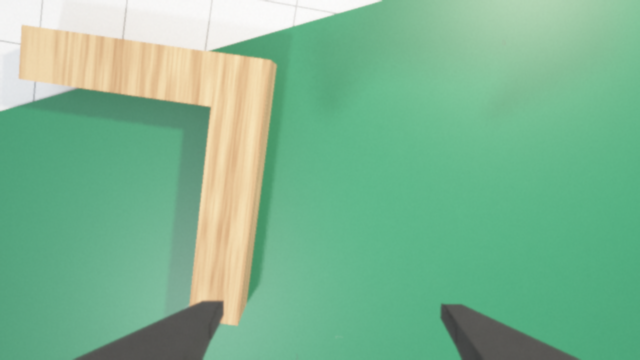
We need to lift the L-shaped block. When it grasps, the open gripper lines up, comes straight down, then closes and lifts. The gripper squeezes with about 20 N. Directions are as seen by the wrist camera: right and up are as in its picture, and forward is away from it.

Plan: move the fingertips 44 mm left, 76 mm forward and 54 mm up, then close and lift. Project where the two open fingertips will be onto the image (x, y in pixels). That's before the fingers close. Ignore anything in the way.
[160, 148] and [305, 149]

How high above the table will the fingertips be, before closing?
30 mm

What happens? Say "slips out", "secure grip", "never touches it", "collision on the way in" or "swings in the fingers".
never touches it
